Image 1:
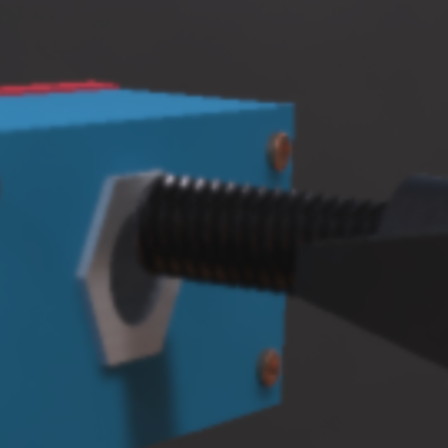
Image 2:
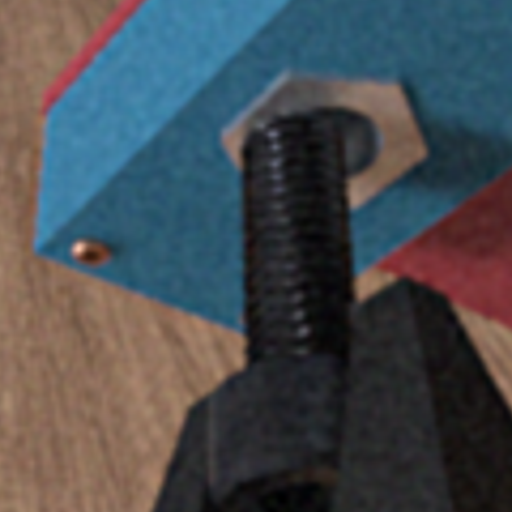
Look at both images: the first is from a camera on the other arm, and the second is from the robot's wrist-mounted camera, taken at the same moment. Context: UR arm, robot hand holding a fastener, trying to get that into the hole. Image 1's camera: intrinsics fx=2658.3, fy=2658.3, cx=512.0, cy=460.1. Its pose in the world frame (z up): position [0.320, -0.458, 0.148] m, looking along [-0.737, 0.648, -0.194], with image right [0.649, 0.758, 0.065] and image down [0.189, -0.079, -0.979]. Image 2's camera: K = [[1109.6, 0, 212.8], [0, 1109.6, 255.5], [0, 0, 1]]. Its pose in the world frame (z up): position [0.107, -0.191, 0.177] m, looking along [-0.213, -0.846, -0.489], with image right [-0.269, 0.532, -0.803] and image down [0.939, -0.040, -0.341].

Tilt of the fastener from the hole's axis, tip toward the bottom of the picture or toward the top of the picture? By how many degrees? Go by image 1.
up, 1 degree

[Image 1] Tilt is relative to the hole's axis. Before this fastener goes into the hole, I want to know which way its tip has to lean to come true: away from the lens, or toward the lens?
Toward the lens

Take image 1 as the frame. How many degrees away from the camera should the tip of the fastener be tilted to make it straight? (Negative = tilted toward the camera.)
-3°

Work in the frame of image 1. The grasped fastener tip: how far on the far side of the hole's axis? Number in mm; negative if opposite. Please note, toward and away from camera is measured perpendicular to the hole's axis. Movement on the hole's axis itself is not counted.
-0.8

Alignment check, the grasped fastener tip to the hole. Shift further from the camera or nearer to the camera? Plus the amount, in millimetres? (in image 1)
further, 0.8 mm

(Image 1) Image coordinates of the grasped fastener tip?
(157,225)

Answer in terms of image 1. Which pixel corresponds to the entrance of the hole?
(138,267)

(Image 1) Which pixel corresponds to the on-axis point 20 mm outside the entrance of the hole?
(297,286)

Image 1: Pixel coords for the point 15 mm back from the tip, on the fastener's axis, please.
(273,240)

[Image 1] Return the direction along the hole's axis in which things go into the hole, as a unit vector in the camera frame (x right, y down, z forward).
[-0.94, -0.13, 0.33]

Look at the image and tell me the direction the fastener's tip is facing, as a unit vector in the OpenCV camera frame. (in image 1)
[-0.91, -0.15, 0.38]

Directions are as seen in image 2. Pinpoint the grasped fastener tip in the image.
(292,145)

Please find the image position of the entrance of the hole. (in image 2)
(325,147)

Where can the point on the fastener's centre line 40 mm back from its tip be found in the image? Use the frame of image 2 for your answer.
(309,481)

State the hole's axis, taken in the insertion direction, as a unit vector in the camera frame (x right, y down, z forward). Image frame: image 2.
[-0.02, -0.80, 0.60]

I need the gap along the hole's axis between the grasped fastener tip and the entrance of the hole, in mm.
2.3 mm

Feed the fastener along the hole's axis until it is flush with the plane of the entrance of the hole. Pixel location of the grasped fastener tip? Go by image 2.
(291,130)

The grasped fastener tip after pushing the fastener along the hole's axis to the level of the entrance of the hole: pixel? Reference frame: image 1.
(139,223)

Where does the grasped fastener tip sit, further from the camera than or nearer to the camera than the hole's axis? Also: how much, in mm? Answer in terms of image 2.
nearer, 3.5 mm
